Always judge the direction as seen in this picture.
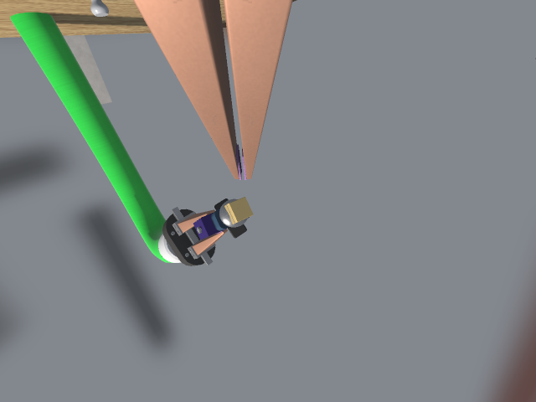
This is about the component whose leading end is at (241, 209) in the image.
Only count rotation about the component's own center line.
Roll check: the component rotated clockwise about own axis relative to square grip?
Yes
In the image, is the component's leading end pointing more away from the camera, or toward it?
Toward
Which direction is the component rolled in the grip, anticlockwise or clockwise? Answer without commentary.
Clockwise
